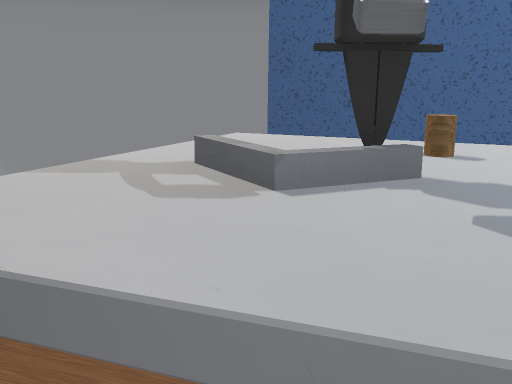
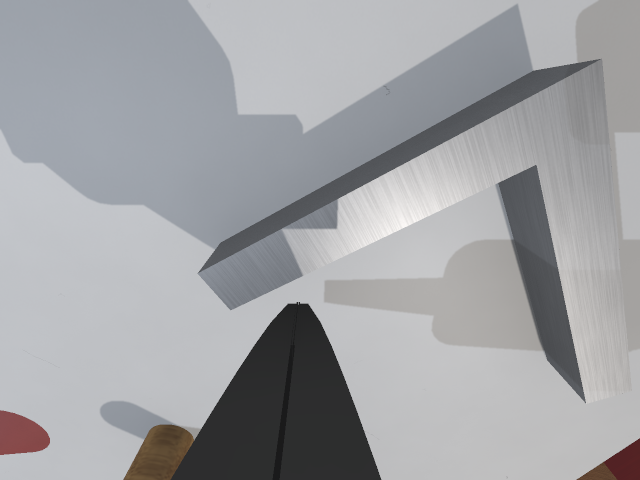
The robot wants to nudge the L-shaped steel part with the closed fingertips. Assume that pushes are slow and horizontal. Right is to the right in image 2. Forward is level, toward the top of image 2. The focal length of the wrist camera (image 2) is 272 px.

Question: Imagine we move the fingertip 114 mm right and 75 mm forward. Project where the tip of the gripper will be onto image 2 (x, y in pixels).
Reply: (624, 141)

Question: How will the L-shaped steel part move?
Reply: It slides, and turns clockwise by about 15° (seen from above).
